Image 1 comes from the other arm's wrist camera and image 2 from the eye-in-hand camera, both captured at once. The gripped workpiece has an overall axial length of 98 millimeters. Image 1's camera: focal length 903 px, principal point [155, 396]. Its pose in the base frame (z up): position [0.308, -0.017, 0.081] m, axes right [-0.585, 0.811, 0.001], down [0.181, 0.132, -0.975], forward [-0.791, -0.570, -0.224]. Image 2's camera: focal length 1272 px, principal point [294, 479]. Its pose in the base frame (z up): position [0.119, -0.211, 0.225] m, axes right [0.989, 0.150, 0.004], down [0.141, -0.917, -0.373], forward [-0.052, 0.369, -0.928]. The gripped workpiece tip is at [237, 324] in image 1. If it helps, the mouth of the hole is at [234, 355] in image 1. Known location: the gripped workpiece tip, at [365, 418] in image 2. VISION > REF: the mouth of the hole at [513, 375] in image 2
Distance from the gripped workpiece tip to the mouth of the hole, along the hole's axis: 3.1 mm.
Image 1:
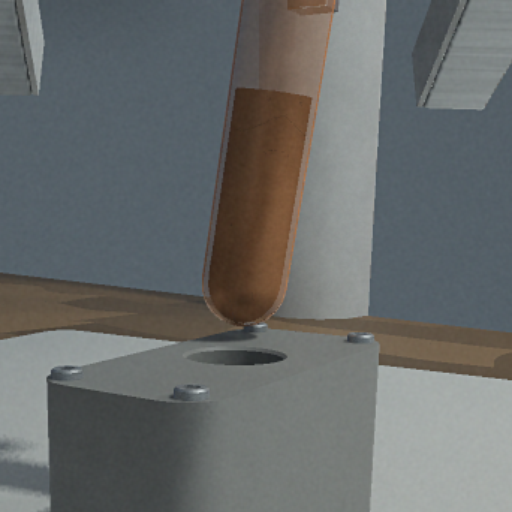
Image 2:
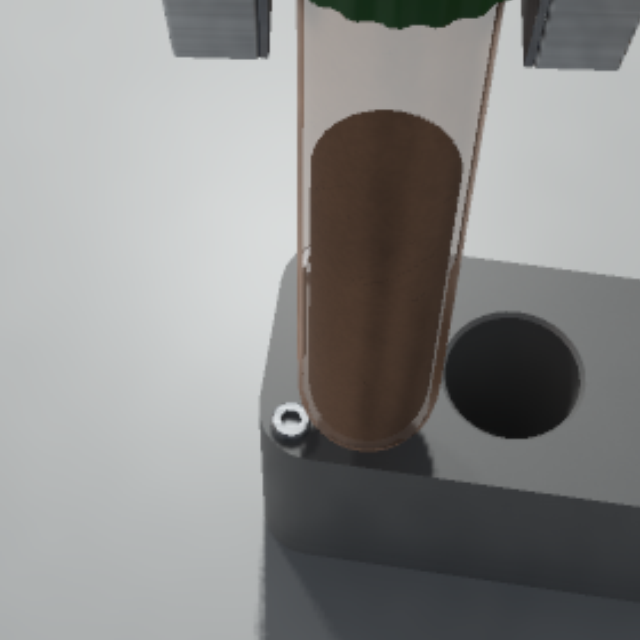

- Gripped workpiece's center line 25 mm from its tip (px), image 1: [253, 221]
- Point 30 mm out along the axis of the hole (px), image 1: [237, 215]
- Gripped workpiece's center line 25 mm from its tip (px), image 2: [373, 318]
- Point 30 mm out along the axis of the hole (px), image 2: [549, 275]
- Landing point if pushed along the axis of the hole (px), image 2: [364, 426]
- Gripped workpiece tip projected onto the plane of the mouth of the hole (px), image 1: [237, 337]
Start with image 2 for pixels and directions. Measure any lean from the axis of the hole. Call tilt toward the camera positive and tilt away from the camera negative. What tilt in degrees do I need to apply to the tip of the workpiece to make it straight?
-8°
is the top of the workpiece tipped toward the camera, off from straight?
no
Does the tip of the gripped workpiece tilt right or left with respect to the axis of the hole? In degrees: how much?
3 degrees right
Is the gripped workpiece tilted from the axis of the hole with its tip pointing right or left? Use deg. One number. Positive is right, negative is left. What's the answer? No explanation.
3
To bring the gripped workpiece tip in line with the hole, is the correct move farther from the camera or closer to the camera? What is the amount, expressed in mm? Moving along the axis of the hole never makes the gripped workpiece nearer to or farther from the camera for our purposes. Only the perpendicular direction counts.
14.8 mm farther
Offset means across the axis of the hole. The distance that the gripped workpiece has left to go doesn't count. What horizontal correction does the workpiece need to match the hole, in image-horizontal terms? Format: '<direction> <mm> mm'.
right 20.4 mm
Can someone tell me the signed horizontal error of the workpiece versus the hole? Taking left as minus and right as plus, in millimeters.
-20.4 mm
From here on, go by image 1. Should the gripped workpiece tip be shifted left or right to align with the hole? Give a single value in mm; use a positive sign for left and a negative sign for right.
0.5
